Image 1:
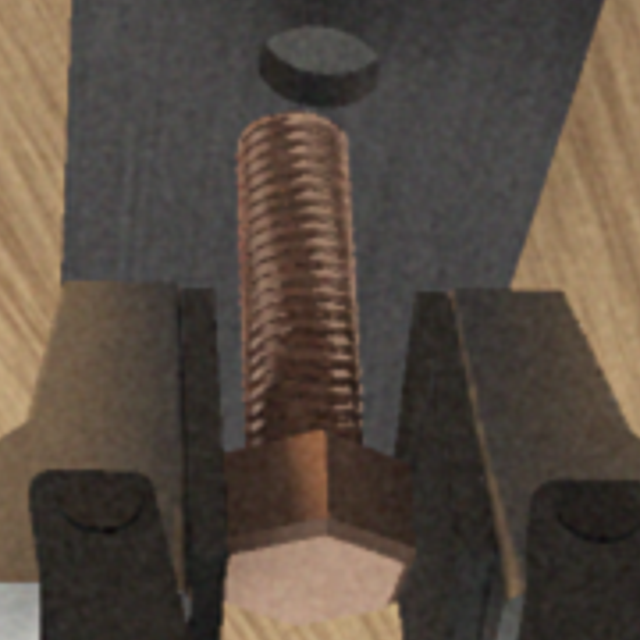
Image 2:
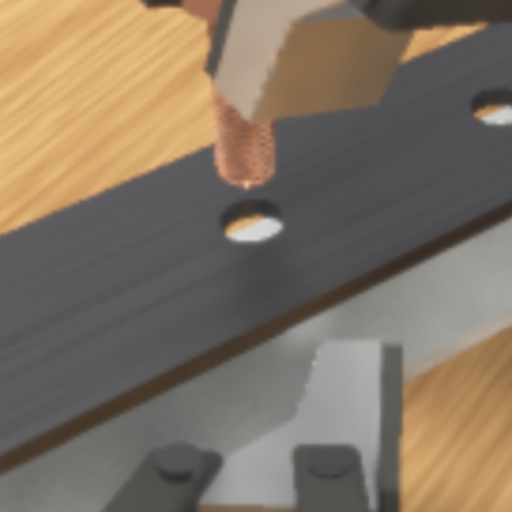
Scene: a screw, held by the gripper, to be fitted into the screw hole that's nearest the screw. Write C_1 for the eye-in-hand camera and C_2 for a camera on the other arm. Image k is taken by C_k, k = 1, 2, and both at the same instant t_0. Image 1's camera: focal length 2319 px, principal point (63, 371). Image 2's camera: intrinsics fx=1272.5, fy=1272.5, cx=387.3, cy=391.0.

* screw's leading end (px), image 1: (291, 143)
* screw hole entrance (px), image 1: (318, 68)
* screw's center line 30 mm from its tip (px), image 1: (306, 511)
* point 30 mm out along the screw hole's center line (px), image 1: (268, 411)
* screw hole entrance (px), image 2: (252, 219)
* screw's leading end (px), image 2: (246, 167)
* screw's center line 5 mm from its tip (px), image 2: (245, 139)
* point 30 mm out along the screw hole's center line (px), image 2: (224, 28)
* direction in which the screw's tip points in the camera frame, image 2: [-0.06, 0.58, 0.81]
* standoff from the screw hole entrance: 8.0 mm
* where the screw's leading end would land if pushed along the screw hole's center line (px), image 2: (253, 212)
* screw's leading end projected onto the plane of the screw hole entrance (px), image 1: (304, 58)
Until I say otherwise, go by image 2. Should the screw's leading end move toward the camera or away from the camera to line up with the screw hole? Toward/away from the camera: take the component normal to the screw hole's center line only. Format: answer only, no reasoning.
toward
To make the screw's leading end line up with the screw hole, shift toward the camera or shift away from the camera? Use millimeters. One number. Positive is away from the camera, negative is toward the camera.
-1.4
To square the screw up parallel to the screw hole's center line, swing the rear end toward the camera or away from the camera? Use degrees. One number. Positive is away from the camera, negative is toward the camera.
+8
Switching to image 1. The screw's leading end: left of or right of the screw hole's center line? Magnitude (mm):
left, 1.1 mm
